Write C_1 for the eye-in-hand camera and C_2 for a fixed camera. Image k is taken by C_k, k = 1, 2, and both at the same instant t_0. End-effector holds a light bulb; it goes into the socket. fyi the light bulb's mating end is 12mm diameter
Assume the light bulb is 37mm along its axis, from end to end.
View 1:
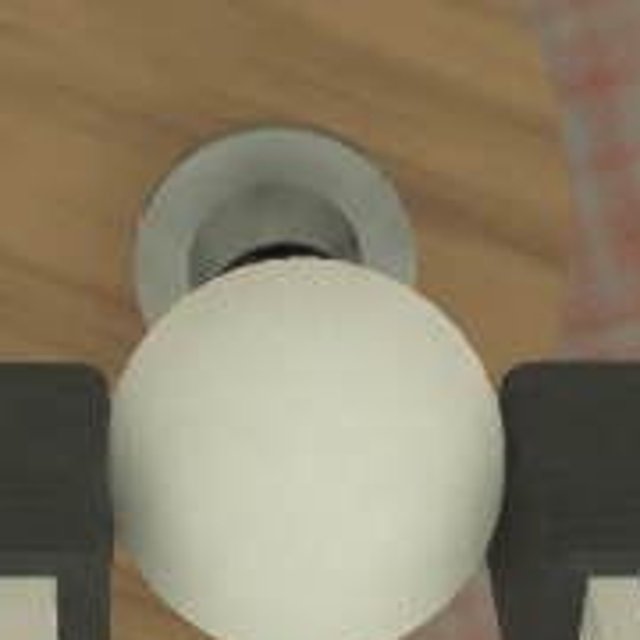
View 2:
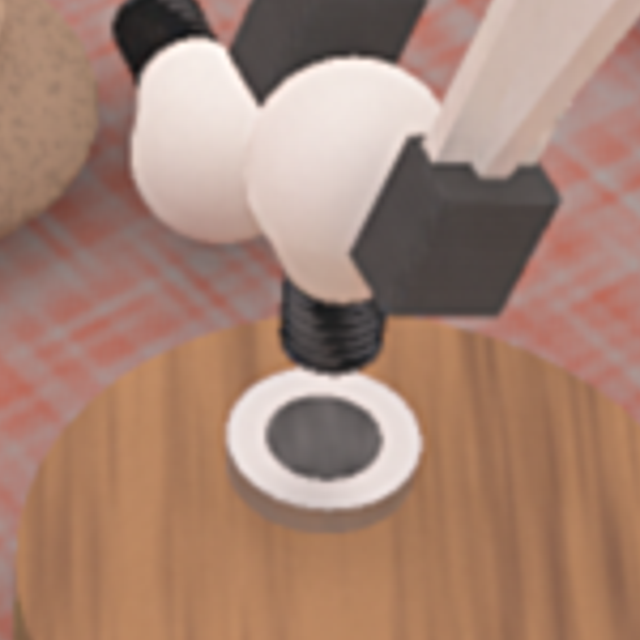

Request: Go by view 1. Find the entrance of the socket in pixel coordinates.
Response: (275, 267)
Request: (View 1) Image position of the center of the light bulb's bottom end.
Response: (284, 321)
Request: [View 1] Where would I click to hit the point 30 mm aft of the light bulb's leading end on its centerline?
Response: (307, 484)
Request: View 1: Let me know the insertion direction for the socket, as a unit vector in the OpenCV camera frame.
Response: [0.03, -0.24, 0.97]
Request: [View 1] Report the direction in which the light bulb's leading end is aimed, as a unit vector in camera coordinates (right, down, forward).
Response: [0.03, -0.24, 0.97]
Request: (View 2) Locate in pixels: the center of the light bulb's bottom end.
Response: (330, 340)
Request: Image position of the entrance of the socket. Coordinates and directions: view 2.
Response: (323, 437)
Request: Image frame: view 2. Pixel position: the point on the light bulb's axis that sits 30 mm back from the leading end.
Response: (354, 137)
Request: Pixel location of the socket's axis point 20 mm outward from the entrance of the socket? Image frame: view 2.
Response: (338, 311)
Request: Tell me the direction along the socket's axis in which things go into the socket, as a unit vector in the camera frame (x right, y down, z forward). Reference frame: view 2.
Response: [-0.01, 0.60, 0.80]
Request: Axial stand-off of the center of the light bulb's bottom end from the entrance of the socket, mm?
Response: 15.5 mm
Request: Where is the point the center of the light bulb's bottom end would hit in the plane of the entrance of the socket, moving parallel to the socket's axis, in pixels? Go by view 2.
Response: (319, 438)
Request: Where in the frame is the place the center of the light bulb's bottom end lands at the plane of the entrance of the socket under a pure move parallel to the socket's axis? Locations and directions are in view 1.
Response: (276, 261)
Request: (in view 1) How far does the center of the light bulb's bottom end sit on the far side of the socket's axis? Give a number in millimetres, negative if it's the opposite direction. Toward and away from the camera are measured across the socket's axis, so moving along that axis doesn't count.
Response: -0.5
